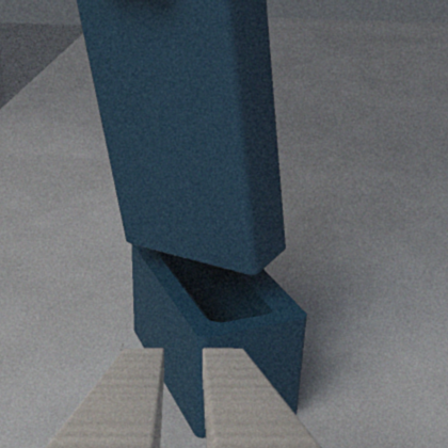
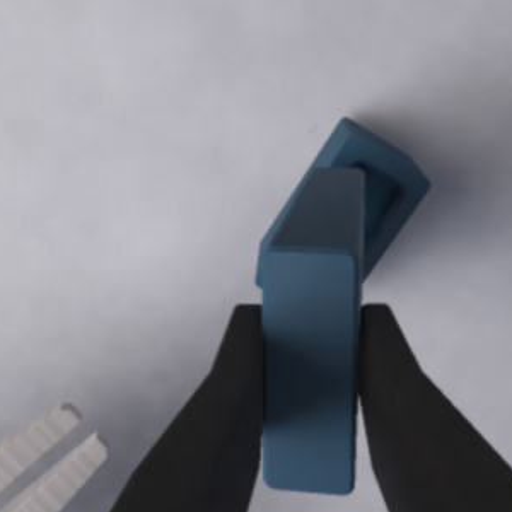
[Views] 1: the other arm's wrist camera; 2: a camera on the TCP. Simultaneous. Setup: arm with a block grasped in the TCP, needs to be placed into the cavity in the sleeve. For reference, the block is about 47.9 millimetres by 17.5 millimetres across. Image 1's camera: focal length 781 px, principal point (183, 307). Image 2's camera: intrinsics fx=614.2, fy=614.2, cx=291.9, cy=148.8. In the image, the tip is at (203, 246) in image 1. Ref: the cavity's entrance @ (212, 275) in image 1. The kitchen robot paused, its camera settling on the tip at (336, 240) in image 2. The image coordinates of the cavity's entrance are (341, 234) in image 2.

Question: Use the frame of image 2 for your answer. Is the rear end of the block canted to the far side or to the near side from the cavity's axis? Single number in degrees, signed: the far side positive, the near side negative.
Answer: -6.4
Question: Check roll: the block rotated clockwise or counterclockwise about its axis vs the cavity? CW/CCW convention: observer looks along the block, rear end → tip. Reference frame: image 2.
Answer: counterclockwise
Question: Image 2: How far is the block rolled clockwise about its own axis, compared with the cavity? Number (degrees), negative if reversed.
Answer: -32.2
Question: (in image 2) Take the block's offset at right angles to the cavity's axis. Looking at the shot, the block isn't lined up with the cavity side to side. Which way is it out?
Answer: Left
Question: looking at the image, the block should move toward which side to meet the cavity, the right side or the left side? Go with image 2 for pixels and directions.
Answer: the right side
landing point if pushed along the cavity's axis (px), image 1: (202, 276)
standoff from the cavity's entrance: 10 mm
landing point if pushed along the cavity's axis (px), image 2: (334, 229)
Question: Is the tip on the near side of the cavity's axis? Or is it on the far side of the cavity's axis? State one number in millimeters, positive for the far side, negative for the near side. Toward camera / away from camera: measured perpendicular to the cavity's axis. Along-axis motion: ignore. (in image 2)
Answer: -2
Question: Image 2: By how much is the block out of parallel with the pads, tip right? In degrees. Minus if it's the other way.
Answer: +7.3
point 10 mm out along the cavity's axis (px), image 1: (212, 245)
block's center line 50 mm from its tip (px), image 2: (324, 298)
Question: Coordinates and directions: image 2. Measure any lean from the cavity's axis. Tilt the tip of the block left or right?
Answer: Left
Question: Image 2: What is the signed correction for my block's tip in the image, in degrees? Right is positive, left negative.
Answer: -6.1°
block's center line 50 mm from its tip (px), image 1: (178, 77)
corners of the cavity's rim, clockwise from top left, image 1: (156, 245), (210, 236), (276, 309), (214, 321)
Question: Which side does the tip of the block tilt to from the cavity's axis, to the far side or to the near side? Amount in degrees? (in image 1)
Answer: far side, 3.1 deg
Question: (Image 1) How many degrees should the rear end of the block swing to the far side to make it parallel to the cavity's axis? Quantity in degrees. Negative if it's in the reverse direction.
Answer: +3.1
